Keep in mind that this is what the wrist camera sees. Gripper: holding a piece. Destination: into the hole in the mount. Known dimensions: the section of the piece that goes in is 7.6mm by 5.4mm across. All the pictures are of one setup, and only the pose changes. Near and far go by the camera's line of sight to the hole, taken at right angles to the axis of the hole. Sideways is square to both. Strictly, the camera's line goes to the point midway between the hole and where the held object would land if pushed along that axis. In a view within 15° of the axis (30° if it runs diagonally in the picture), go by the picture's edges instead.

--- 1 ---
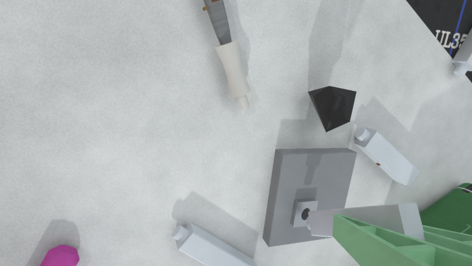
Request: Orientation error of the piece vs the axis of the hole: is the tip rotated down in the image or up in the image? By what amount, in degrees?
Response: down, 27°

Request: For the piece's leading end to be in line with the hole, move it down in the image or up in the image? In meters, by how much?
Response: up, 0.0020 m
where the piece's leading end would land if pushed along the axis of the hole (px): (303,216)
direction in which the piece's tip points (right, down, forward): [-0.37, 0.30, 0.88]

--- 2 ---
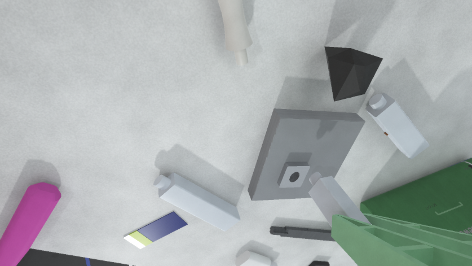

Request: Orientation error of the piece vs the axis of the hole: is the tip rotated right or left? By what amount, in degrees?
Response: left, 3°

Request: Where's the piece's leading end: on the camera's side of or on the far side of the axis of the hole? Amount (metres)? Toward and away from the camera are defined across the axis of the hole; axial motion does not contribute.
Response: camera's side, 0.0019 m

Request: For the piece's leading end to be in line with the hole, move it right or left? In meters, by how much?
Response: left, 0.0093 m
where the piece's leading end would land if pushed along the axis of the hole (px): (307,167)
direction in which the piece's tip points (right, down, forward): [-0.38, -0.68, 0.62]

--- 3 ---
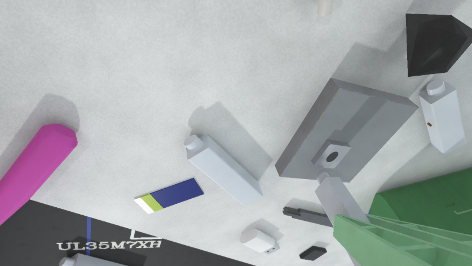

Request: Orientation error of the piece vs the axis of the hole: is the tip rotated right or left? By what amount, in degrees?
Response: left, 1°

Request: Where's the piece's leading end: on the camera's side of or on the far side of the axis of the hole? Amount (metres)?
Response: far side, 0.0081 m

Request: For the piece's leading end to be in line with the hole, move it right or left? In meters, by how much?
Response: right, 0.0100 m
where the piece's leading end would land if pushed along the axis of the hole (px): (319,173)
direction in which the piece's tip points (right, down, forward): [-0.22, -0.66, 0.72]

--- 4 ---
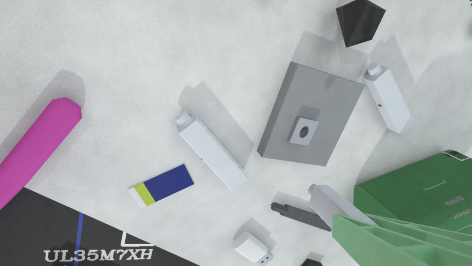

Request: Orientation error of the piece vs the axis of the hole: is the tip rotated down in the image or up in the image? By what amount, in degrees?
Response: down, 4°

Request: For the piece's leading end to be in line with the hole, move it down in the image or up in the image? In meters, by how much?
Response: up, 0.0211 m
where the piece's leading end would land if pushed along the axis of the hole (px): (290,166)
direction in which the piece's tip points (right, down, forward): [-0.34, -0.38, 0.86]

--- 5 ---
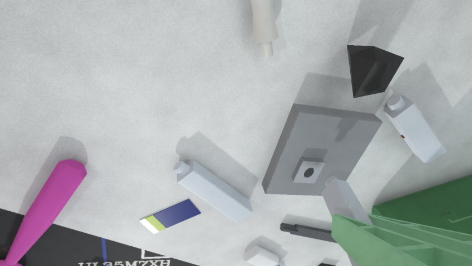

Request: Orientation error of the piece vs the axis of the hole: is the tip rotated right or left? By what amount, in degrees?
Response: right, 5°

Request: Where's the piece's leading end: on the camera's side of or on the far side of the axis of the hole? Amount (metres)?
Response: far side, 0.0052 m

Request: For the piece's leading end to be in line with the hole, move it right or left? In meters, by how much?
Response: left, 0.0081 m
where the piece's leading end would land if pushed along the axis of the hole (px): (324,171)
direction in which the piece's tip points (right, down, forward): [-0.05, -0.56, 0.83]

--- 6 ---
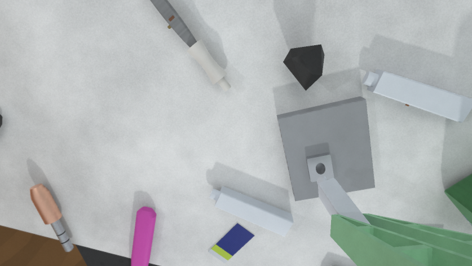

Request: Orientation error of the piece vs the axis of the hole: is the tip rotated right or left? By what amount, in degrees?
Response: left, 7°

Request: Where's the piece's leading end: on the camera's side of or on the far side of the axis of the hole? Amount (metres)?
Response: camera's side, 0.0039 m

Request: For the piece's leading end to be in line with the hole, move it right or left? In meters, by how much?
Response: right, 0.0026 m
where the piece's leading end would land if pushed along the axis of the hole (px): (314,165)
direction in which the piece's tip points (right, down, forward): [-0.22, -0.58, 0.79]

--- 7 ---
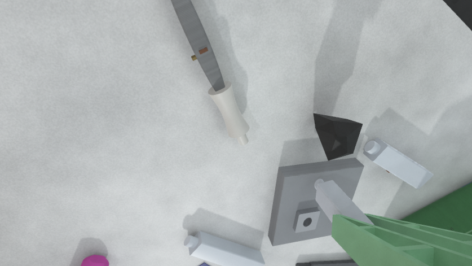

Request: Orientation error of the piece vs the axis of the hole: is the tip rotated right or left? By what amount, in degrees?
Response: left, 1°

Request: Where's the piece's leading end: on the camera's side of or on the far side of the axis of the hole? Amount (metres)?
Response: camera's side, 0.0272 m

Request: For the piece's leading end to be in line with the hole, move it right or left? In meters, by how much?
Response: left, 0.0182 m
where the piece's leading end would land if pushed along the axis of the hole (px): (317,181)
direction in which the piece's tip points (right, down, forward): [-0.26, -0.50, 0.82]

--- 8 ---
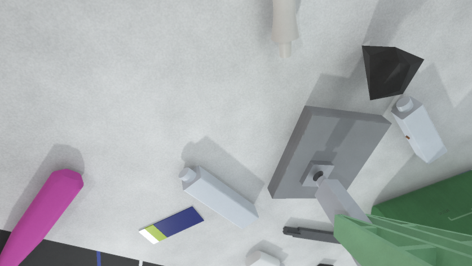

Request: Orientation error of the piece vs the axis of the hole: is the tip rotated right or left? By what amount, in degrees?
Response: 0°

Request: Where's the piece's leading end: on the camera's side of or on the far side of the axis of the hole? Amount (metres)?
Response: 0.0000 m

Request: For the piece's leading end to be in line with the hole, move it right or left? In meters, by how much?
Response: 0.0000 m
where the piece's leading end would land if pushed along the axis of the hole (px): (318,176)
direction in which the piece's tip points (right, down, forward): [-0.22, -0.58, 0.79]
